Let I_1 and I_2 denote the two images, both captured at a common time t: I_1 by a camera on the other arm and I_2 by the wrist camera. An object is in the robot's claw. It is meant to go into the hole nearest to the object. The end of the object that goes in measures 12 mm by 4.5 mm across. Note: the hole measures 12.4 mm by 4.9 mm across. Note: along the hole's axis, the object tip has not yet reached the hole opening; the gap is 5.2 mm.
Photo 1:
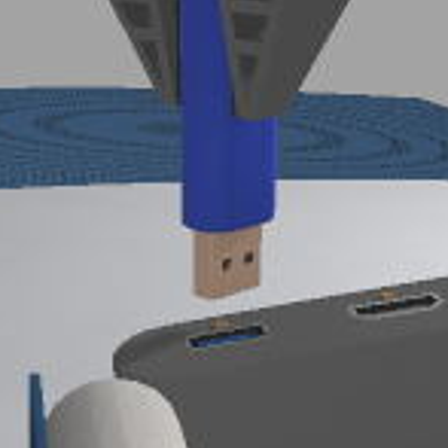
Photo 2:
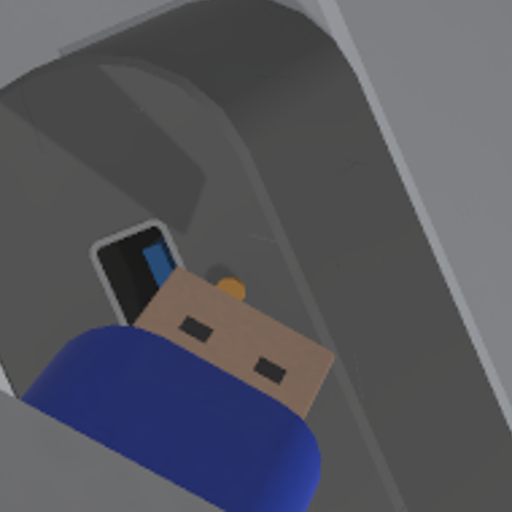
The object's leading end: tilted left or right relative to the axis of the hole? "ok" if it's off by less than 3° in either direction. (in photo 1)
Left

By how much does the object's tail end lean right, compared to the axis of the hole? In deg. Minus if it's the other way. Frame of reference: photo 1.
+8

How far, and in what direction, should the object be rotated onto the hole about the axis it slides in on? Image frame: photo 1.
34 degrees clockwise

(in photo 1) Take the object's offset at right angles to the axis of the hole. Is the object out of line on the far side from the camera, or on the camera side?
On the far side from the camera, 7.5 mm.

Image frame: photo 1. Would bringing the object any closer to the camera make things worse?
No

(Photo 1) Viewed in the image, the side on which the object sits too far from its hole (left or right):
Right

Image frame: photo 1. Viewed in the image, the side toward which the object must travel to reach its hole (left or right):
Left

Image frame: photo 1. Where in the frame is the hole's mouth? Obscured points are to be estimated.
(227, 336)

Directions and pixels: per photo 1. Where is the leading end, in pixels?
(226, 290)

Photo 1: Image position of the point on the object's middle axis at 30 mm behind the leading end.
(229, 113)

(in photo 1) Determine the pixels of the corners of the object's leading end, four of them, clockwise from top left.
(192, 295), (241, 279), (260, 286), (211, 301)

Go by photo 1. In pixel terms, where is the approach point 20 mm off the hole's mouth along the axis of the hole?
(212, 220)

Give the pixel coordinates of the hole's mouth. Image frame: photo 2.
(162, 317)

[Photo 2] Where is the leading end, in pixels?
(241, 334)

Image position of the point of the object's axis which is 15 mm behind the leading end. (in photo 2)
(166, 457)

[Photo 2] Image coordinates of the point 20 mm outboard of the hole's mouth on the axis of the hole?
(24, 436)

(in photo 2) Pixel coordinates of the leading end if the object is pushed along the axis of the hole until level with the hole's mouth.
(268, 308)

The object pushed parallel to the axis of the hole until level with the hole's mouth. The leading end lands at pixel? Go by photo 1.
(230, 319)
